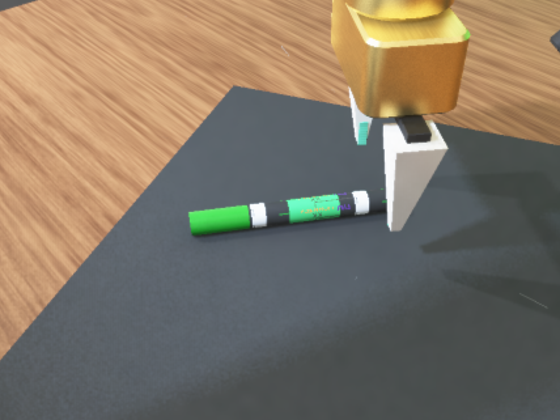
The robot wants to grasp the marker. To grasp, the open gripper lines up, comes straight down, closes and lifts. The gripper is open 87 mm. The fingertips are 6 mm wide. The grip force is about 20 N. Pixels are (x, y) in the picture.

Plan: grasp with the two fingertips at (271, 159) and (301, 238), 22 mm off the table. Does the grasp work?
No
